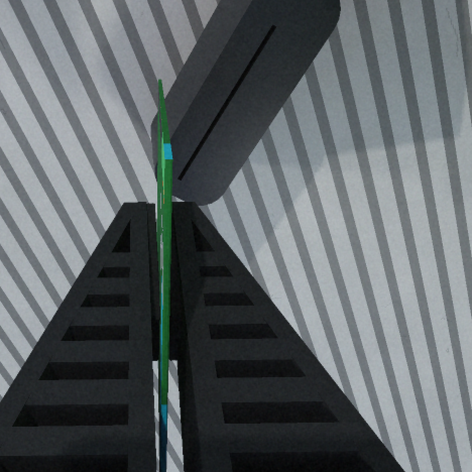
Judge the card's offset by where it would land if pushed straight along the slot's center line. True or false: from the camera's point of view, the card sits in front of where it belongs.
False
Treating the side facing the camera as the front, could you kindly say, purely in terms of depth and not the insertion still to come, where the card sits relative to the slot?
Behind it
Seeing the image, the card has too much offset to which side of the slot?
The left
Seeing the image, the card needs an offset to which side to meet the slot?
The right
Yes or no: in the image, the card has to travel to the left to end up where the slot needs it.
No
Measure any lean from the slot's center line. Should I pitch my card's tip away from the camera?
No.
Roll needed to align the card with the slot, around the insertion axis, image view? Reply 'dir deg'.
cw 28.3
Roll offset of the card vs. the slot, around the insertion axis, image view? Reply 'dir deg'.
ccw 28.3
